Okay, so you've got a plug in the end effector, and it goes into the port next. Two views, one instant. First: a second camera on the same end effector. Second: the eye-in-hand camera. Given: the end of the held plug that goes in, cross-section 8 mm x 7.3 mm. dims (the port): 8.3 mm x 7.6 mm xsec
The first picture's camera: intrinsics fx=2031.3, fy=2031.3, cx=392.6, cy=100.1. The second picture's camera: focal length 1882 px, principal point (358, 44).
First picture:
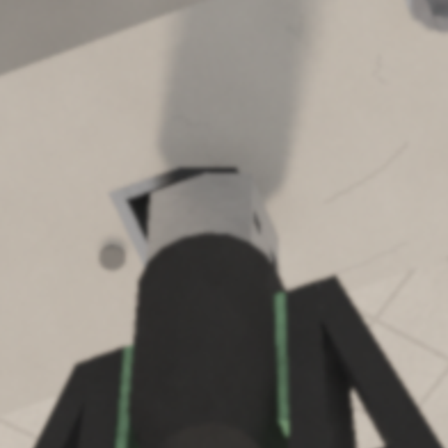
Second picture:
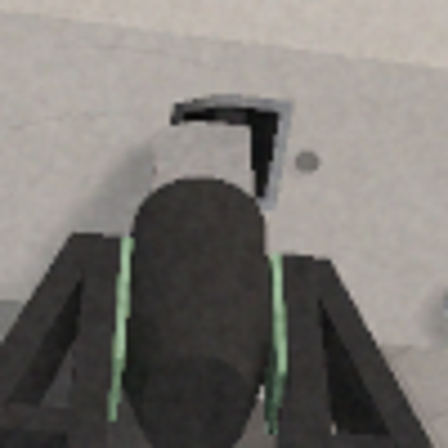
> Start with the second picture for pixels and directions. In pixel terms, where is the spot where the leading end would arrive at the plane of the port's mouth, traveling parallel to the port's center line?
(198, 154)
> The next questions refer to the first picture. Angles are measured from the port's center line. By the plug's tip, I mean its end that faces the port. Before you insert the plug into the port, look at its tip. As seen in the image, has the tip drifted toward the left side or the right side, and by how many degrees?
The right side, 2 degrees
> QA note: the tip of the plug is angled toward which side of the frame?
Right
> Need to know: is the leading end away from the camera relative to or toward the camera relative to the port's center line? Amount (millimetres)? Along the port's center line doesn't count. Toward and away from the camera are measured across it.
toward, 1 mm
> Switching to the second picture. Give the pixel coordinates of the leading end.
(197, 164)
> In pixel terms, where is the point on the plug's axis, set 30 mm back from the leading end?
(195, 393)
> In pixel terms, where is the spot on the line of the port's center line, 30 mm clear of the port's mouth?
(217, 372)
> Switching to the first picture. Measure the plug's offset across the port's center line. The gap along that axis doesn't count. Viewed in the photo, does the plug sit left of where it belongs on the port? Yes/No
No
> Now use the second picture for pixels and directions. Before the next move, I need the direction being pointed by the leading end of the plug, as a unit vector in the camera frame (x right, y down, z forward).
[-0.07, -0.44, 0.89]
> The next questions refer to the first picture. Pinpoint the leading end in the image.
(218, 219)
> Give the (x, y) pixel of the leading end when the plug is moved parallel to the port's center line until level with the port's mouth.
(217, 209)
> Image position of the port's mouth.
(194, 226)
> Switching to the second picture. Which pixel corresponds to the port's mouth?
(226, 150)
